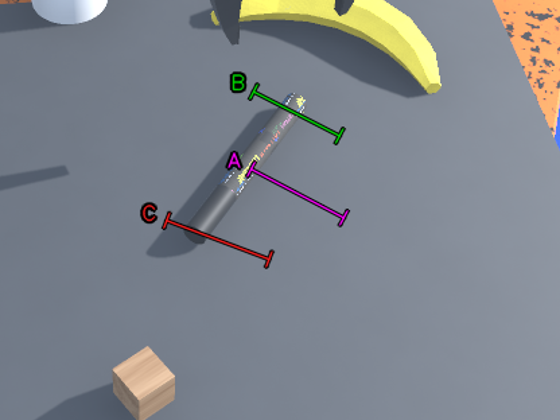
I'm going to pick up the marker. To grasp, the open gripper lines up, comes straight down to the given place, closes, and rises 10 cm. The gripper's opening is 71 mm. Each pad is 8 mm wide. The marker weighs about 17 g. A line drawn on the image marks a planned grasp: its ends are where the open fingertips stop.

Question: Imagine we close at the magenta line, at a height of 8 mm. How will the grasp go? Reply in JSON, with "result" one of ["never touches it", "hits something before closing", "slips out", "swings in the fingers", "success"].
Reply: {"result": "hits something before closing"}
